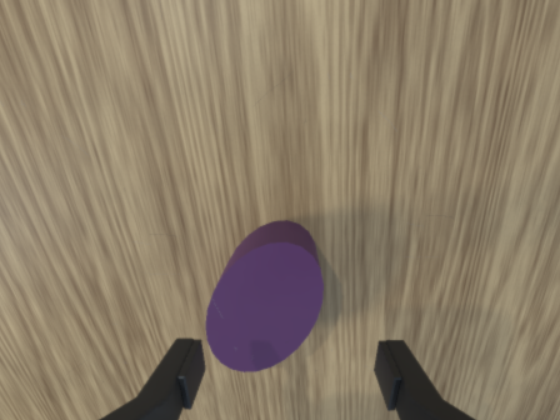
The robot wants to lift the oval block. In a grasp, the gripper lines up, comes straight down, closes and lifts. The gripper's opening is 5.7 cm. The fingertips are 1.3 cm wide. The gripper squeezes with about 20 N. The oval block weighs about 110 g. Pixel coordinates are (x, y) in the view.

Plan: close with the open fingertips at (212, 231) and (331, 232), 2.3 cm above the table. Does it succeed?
No.
